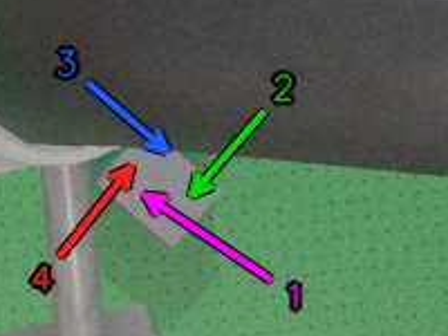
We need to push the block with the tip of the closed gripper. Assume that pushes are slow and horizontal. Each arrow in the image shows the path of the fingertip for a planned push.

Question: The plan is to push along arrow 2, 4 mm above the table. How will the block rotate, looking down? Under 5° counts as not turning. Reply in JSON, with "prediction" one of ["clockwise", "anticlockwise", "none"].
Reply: {"prediction": "clockwise"}
